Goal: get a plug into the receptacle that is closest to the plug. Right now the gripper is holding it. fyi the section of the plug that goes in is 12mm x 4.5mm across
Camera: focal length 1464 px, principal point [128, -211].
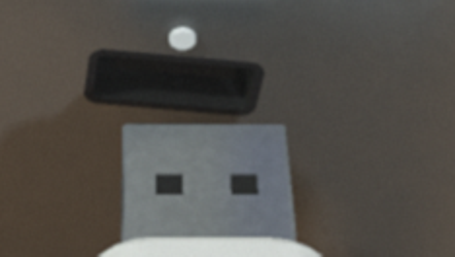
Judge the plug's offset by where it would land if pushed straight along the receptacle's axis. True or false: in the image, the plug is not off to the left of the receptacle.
True
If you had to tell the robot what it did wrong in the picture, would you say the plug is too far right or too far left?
I'd say it's too far right.
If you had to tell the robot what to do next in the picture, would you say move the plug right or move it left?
I'd say move it left.
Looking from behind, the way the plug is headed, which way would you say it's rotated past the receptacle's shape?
Counterclockwise.
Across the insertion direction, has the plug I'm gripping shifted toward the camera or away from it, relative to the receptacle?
It has shifted toward the camera.
